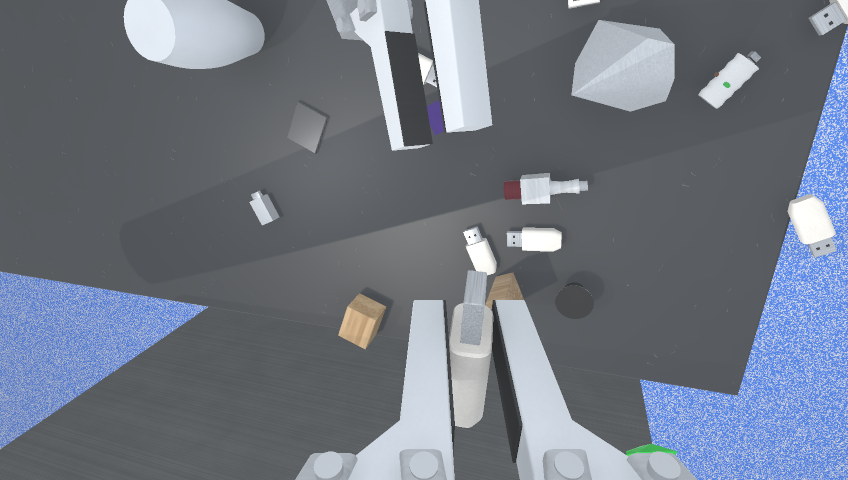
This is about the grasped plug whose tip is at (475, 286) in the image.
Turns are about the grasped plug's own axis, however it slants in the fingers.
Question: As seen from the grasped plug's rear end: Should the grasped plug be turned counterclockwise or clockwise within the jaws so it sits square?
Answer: clockwise

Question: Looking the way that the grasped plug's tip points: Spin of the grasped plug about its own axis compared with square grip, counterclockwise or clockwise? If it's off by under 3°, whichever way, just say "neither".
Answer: counterclockwise

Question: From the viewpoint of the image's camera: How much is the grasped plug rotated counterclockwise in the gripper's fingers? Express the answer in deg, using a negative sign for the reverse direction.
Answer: -10

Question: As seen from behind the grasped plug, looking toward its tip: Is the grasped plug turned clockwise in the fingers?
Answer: no
